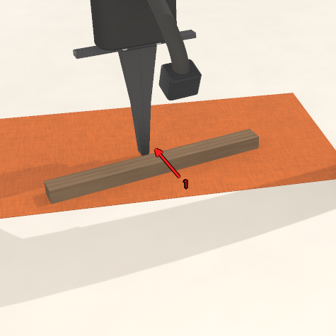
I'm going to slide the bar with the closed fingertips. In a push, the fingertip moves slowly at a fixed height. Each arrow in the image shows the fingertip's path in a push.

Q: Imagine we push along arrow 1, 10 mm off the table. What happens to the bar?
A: It slides, and turns counterclockwise by about 15° (seen from above).
